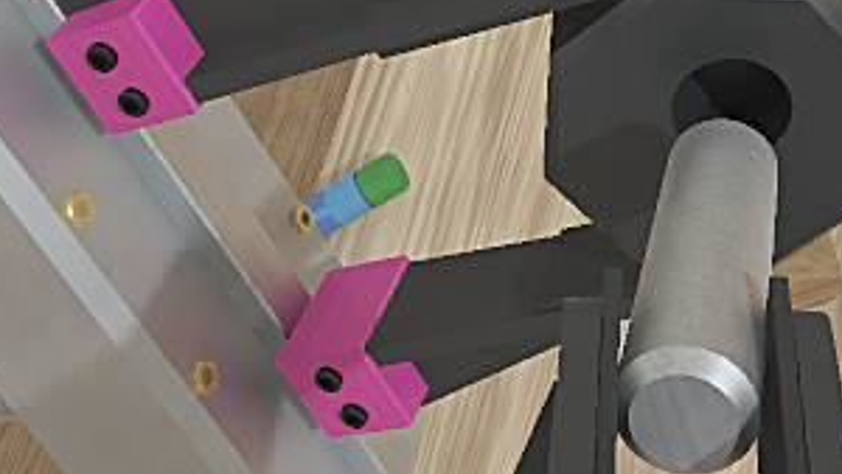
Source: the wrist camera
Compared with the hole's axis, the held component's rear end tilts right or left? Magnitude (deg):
Left, 6 degrees
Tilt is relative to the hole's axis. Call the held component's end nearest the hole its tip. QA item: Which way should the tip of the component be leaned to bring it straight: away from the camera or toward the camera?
The tip should be leaned 12° toward the camera.
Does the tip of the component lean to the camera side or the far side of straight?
It leans to the far side, by 12°.
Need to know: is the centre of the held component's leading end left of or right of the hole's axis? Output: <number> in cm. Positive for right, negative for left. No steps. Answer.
-0.2
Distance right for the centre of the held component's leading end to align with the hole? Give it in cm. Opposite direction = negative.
0.2
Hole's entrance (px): (731, 110)
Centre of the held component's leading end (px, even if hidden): (723, 164)
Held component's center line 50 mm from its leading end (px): (685, 413)
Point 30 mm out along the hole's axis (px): (750, 269)
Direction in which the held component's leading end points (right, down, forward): [0.16, -0.30, 0.94]
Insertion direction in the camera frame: [0.03, -0.47, 0.88]
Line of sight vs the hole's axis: 34 degrees
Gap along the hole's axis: 1.2 cm
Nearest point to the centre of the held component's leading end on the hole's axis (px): (738, 165)
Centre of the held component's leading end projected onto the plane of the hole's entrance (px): (717, 108)
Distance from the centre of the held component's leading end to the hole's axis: 0.2 cm
